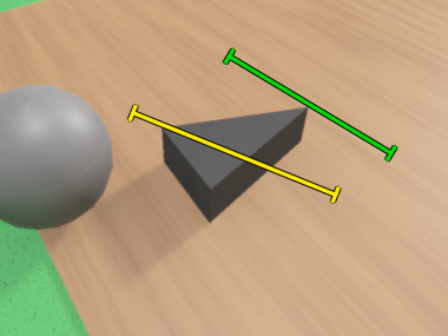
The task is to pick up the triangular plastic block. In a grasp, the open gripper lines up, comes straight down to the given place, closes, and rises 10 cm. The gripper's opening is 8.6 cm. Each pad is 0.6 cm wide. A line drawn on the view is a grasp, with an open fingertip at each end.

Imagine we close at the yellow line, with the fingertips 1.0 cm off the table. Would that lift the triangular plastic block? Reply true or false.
true
